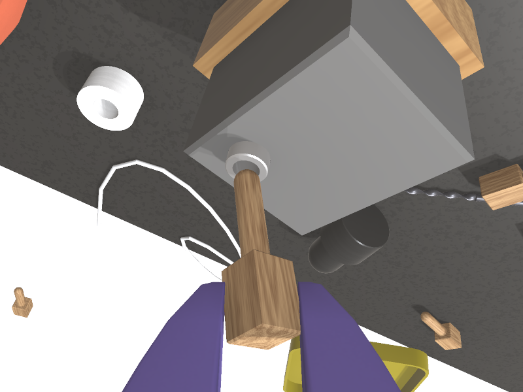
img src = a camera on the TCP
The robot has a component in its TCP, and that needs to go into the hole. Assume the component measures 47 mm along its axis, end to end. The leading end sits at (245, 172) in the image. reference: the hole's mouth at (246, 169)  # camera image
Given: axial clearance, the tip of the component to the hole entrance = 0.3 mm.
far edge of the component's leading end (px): (244, 175)
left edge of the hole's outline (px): (232, 166)
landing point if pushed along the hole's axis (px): (245, 171)
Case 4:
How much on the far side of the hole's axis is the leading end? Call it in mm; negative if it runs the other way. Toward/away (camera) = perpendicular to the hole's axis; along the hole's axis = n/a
1
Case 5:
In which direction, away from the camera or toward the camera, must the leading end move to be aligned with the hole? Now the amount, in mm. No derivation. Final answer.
1 mm toward
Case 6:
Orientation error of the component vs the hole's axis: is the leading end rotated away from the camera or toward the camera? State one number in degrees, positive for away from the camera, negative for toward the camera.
-1
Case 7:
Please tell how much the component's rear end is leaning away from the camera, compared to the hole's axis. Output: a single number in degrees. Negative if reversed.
1
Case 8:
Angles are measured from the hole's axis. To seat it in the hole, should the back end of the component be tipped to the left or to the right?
left
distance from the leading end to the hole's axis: 1 mm
